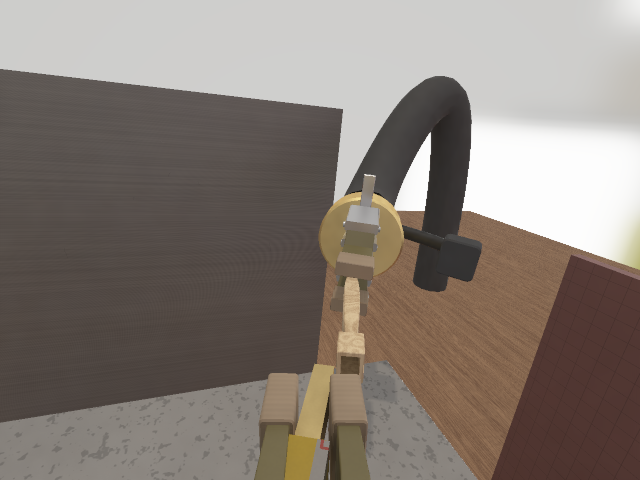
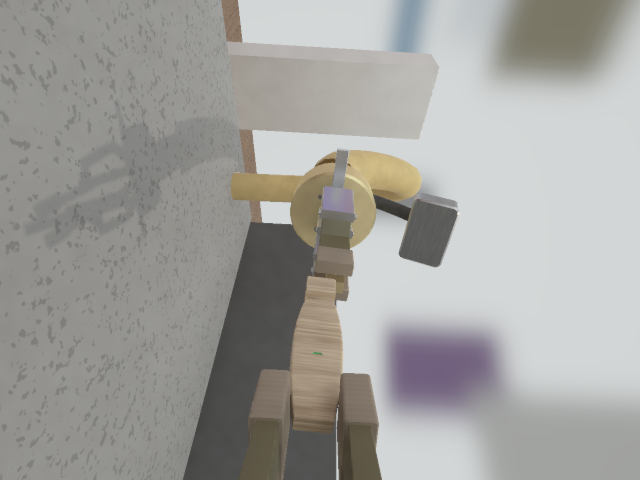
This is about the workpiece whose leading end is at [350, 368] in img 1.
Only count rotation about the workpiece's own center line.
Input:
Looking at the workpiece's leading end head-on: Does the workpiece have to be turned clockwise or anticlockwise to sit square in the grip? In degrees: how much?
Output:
Clockwise, 4°

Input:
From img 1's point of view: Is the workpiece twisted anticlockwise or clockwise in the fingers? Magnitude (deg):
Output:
Anticlockwise, 4°

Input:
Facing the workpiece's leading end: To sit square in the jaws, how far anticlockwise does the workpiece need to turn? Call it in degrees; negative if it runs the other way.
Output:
-4

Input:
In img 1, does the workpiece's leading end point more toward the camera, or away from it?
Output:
Toward
